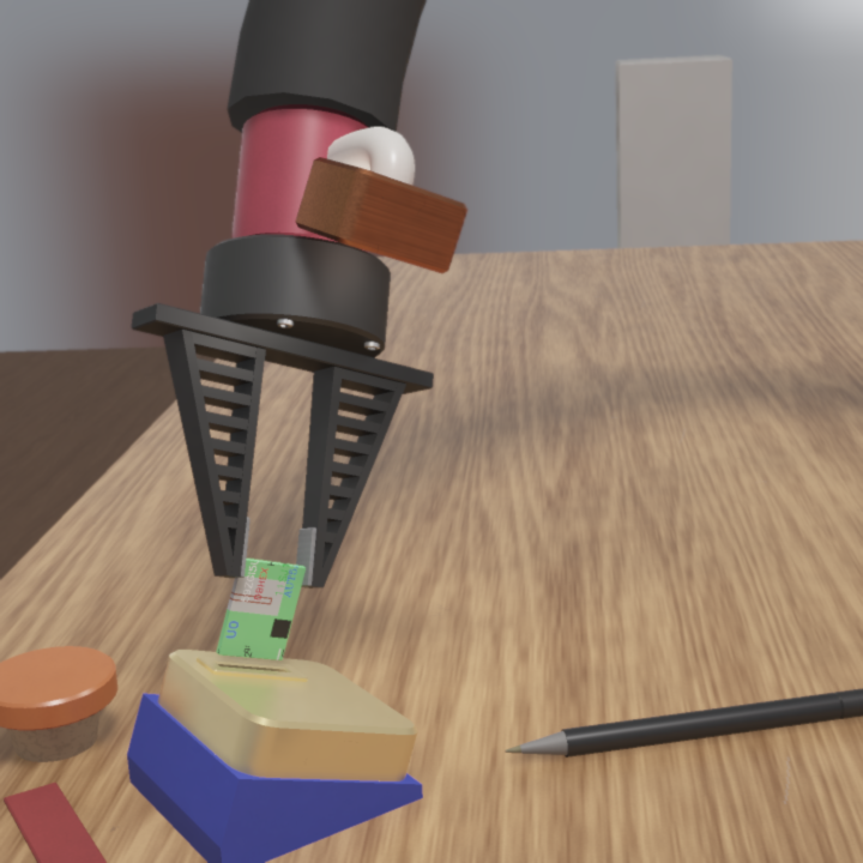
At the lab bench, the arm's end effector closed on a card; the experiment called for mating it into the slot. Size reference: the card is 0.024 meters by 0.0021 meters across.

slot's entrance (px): (253, 666)
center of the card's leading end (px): (249, 656)
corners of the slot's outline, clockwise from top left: (215, 661), (284, 667), (290, 671), (221, 666)
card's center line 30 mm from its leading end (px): (272, 568)
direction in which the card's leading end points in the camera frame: [-0.25, 0.97, 0.05]
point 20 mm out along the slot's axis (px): (269, 607)
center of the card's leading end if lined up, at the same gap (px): (254, 661)
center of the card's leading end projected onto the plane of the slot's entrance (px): (247, 662)
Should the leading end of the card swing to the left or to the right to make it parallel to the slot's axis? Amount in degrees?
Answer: left, 0.6 degrees
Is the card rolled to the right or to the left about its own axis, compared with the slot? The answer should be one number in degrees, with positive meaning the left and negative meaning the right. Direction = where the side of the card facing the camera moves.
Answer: -0.2
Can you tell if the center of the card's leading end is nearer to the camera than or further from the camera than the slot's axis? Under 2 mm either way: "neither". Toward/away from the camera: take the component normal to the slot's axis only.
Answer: further
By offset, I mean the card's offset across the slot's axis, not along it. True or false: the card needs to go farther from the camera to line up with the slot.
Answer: False
